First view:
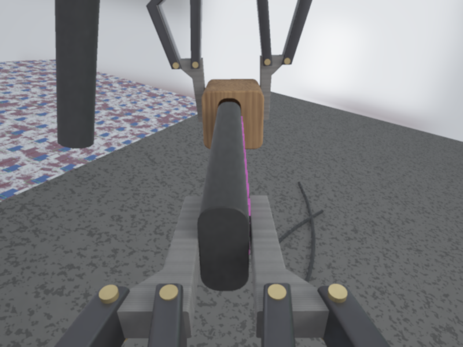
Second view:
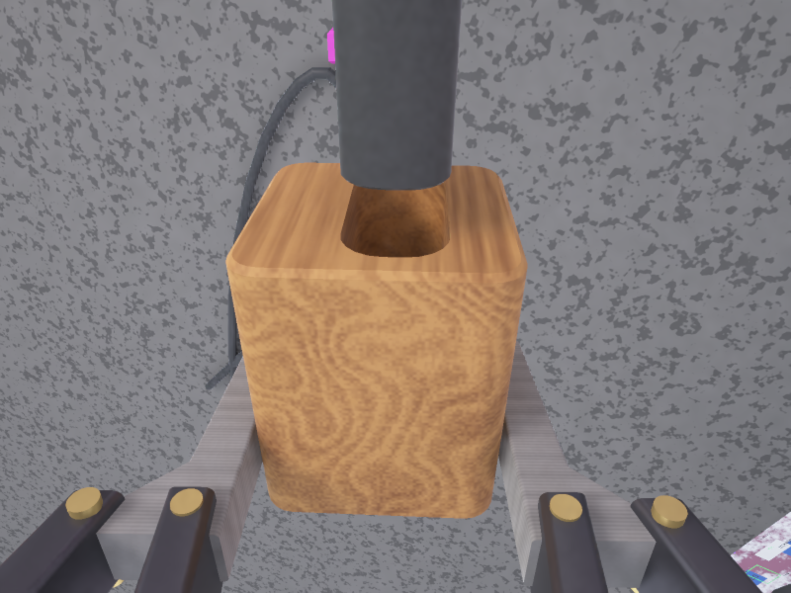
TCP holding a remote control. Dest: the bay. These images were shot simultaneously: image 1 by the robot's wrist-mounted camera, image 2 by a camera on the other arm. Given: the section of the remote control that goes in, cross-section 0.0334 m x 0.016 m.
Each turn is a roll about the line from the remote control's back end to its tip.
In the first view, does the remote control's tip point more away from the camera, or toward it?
Away
